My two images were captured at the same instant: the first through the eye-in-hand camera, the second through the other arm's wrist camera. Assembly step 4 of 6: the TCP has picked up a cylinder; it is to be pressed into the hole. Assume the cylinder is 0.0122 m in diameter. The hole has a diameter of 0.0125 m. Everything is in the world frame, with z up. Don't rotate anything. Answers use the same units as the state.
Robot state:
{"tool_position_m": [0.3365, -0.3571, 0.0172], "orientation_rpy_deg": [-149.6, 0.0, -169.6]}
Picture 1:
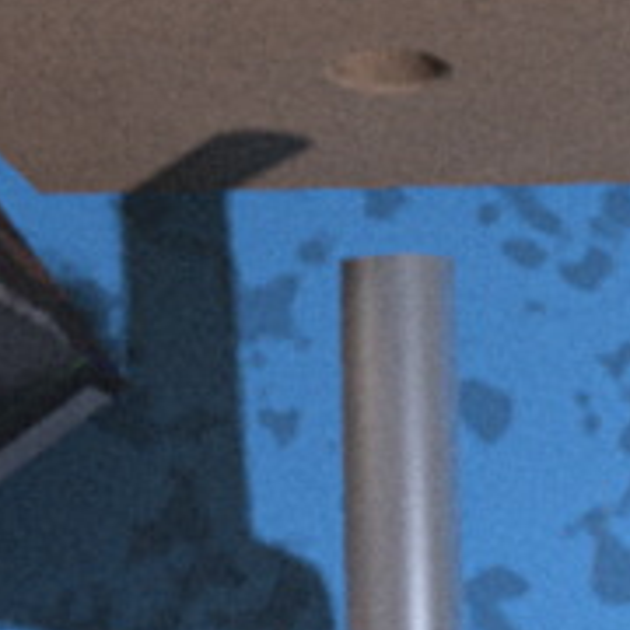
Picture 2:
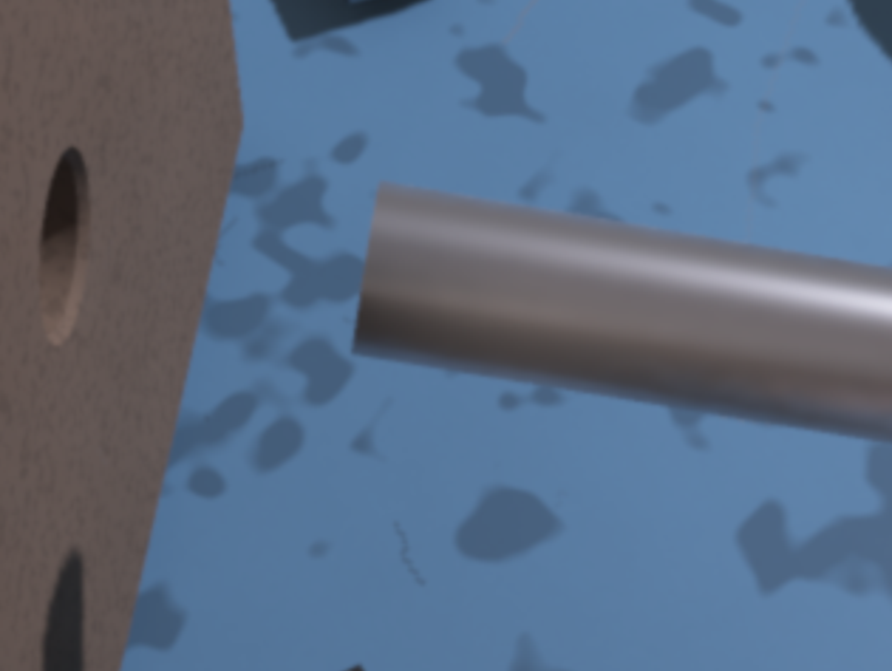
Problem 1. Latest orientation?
[-149.6, 0.0, -169.6]
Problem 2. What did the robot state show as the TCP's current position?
[0.3365, -0.3571, 0.0172]
